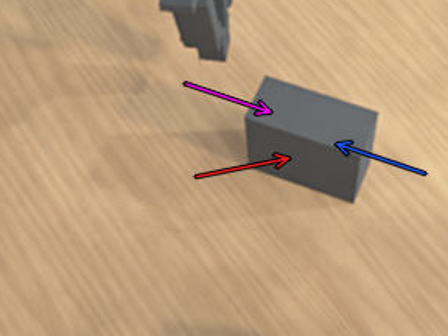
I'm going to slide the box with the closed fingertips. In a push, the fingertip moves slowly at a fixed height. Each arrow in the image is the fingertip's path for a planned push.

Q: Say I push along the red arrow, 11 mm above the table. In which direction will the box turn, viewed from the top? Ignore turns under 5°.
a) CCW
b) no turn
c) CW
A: c
